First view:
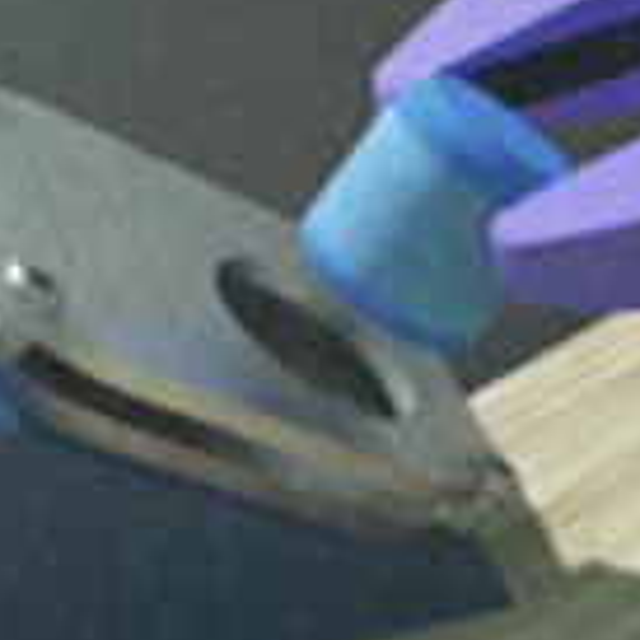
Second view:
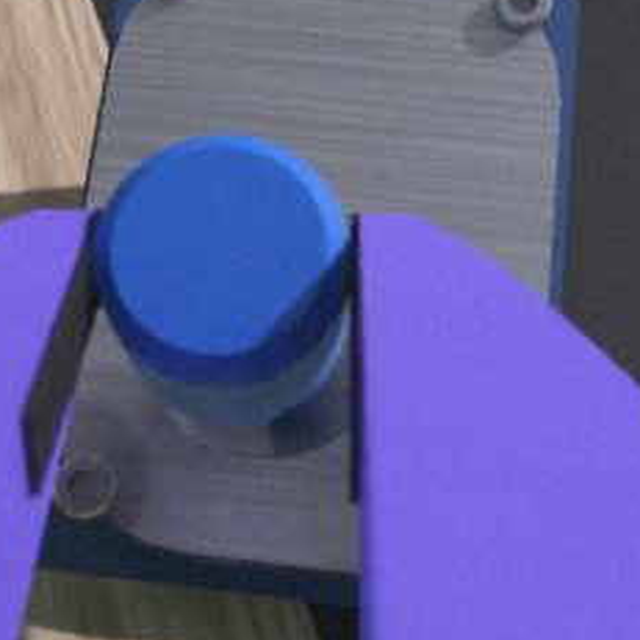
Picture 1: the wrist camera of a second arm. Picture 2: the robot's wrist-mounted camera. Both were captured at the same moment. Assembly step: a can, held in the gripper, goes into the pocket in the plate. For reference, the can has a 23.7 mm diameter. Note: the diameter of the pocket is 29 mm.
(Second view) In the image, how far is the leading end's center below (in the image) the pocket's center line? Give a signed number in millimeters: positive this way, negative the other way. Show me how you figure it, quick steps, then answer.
Leading end at (236, 318), pocket at (267, 331)
Gap along the axis ≈ 9.1 mm
Pushed straight in, it lands at (241, 339)
Its miss has a component of 7.9 px toward the bottom of the picture
Scale that way ≈ 8.61 px/mm
Offset = 7.9 / 8.61 = 0.9 mm
Final answer: 0.9
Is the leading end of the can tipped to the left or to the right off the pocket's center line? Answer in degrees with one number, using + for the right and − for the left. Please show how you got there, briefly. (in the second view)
Leading end at (236, 318)
20 mm back along its center line: (222, 263)
If it were straight, that would be at (222, 263)
The difference has a component of 0.0 px to the left
At about 10.67 px/mm, that's 0.0 / 10.67 = 0.0 mm
Its back end leans asin(0.0 / 20) = 0° that way
Final answer: 0
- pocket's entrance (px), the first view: (315, 336)
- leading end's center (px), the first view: (376, 295)
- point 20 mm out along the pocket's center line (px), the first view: (414, 206)
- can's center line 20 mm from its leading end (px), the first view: (479, 161)
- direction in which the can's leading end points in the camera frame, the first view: [-0.57, 0.76, 0.31]
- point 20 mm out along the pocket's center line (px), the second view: (258, 281)
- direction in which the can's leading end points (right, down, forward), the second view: [0.02, 0.32, 0.95]
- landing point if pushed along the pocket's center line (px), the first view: (331, 353)
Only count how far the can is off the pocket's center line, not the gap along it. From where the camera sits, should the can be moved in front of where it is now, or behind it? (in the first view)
behind
